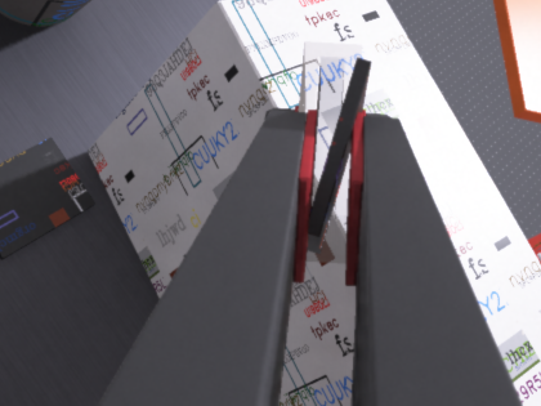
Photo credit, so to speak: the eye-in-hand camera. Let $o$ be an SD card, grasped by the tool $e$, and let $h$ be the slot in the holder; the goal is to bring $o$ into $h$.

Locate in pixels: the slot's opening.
(327, 124)
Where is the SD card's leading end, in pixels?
(335, 178)
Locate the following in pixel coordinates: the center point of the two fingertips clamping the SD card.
(332, 156)
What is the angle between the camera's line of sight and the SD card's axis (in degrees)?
8°
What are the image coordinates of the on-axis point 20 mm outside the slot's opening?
(328, 68)
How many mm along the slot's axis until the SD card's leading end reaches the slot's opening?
6.9 mm
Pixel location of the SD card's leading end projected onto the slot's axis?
(327, 106)
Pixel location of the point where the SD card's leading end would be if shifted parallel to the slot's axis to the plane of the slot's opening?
(335, 195)
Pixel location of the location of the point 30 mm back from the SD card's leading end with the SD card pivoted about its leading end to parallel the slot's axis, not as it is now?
(338, 91)
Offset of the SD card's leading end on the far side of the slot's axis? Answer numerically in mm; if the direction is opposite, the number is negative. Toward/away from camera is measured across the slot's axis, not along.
-12.9
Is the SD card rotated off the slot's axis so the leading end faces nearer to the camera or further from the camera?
Further
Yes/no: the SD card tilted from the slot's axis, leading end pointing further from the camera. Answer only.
Yes
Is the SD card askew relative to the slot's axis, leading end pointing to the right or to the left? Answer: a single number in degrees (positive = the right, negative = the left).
0
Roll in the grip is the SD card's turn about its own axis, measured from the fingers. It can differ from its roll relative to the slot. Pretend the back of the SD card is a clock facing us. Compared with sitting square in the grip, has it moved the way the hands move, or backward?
It has moved the way the hands move, 13°.
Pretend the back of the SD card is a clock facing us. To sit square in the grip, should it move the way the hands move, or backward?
It should move backward, 13°.
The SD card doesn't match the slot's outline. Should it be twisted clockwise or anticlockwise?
anticlockwise
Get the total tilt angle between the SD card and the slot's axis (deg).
15°
